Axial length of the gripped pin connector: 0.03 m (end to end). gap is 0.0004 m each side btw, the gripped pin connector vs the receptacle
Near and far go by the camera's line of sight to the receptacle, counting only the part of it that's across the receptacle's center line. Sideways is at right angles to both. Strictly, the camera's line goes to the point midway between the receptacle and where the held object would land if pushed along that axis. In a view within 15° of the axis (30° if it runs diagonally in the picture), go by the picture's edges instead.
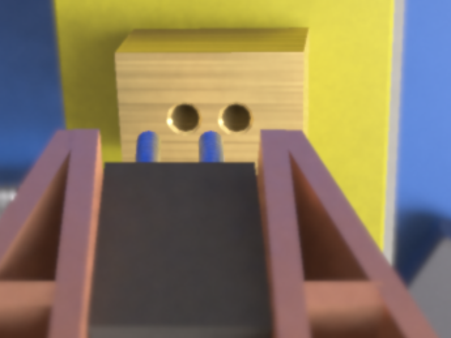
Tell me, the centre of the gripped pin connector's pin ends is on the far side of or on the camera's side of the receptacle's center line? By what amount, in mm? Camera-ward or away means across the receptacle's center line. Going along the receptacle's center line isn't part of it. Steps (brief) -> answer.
Tip at (179,141), receptacle at (210,118)
Gap along the axis ≈ 18.3 mm
Pushed straight in, it lands at (208,79)
Its miss has a component of 35.4 px towards the camera
Scale that way ≈ 9.88 px/mm
Offset = 35.4 / 9.88 = 3.6 mm
So: Camera's side, 3.6 mm

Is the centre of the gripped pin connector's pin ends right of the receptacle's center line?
No

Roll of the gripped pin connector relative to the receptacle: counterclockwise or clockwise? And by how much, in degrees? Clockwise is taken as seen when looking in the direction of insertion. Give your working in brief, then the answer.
Across its tip, its midline runs from (137,141) to (222,141)
Matched to the receptacle, that would run from (137,143) to (222,139)
So it's rolled about 3° clockwise
So: Clockwise, 3 deg

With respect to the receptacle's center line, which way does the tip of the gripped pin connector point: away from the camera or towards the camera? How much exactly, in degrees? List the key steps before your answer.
Tip at (179,141)
20 mm back along its center line: (179,279)
If it were straight, that would be at (133,240)
The difference has a component of 20.0 px away from the camera
At about 13.26 px/mm, that's 20.0 / 13.26 = 1.5 mm
Its back end leans asin(1.5 / 20) = 4° that way, so its tip points towards the camera
So: Towards, 4 deg

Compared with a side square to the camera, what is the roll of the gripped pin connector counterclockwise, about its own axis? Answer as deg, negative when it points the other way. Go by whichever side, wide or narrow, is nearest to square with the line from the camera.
0

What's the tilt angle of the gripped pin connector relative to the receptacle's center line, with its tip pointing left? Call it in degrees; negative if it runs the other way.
+11
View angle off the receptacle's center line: 19 deg
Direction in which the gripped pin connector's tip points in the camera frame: [0.00, -0.59, 0.81]
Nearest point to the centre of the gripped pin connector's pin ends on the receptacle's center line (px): (182,186)
